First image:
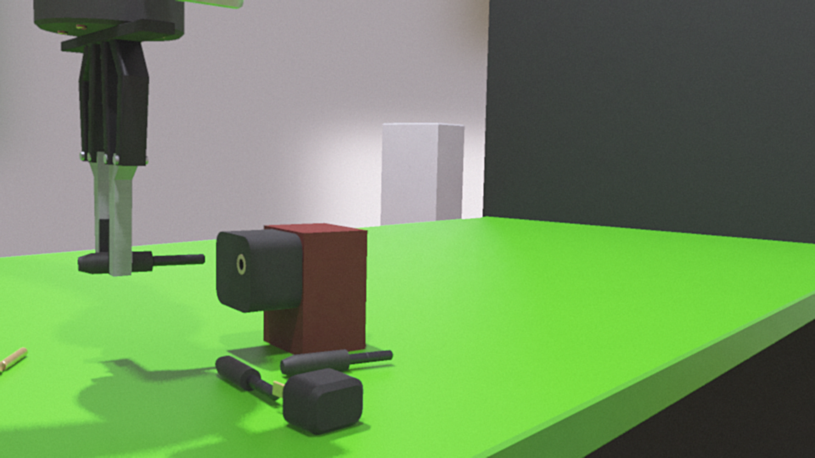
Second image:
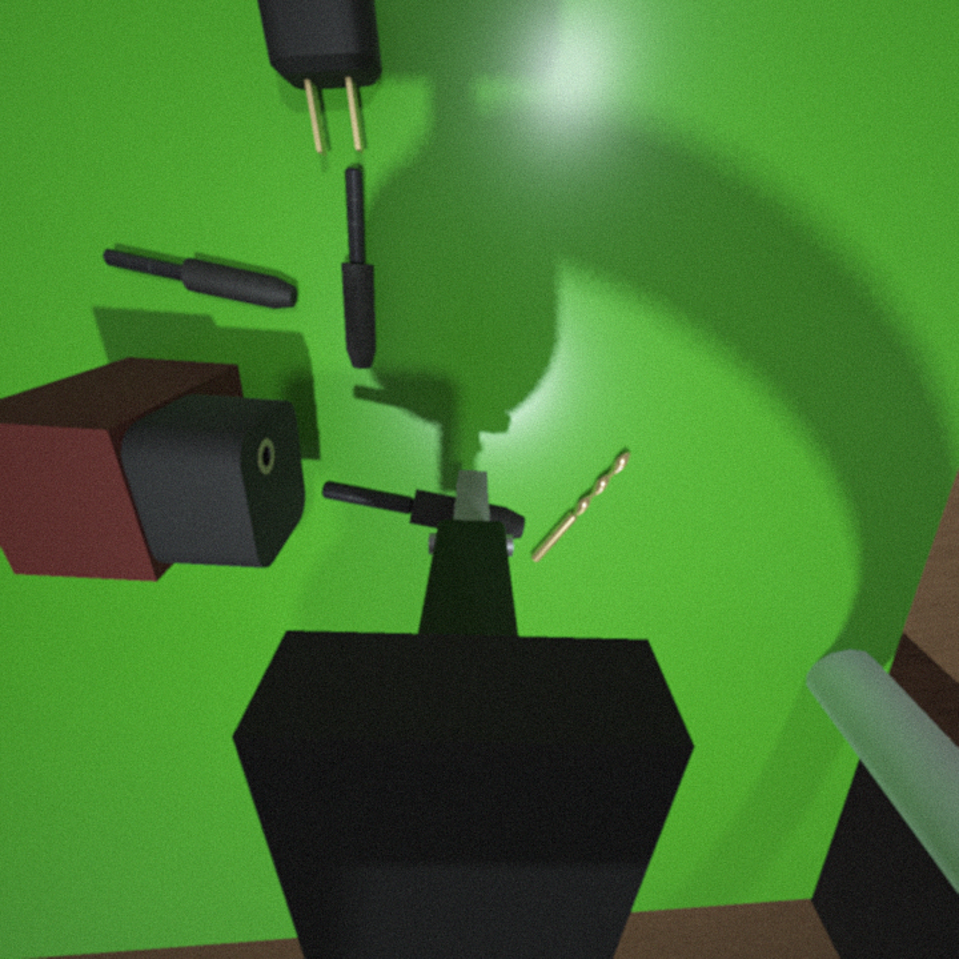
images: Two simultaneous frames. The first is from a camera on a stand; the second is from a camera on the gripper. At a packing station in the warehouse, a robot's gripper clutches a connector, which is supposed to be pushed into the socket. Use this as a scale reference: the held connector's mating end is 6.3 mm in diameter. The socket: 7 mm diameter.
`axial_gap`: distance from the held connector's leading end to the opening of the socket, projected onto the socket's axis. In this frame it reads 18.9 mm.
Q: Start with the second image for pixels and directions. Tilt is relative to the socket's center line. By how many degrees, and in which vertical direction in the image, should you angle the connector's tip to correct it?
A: 8° down
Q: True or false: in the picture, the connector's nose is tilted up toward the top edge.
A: True
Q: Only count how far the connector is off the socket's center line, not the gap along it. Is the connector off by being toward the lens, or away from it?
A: Away from the lens, 1.3 mm.
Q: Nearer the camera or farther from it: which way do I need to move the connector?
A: Nearer the camera.
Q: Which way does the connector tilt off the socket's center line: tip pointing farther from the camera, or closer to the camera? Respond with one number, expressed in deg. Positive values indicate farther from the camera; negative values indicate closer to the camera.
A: -4
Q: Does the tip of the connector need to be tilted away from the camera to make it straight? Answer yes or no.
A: yes
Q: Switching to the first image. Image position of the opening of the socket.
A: (241, 264)
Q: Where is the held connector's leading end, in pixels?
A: (204, 259)
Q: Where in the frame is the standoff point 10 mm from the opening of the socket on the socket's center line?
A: (225, 265)
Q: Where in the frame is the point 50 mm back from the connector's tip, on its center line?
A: (114, 262)
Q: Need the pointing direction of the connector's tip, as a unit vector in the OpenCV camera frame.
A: [0.89, -0.02, 0.46]
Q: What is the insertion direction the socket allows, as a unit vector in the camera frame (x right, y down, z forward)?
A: [0.80, -0.04, 0.59]
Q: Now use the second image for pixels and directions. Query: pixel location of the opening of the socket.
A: (266, 456)
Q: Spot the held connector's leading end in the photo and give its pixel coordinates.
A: (323, 488)
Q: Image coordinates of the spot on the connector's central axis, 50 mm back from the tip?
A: (470, 517)
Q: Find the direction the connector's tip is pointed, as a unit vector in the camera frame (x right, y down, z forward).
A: [-0.97, -0.20, -0.10]
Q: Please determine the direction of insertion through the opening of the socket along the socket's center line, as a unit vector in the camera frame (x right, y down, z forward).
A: [-1.00, -0.06, -0.03]
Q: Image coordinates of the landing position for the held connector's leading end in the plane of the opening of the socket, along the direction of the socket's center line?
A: (266, 485)
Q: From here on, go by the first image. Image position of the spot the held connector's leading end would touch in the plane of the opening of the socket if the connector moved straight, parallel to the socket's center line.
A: (234, 257)
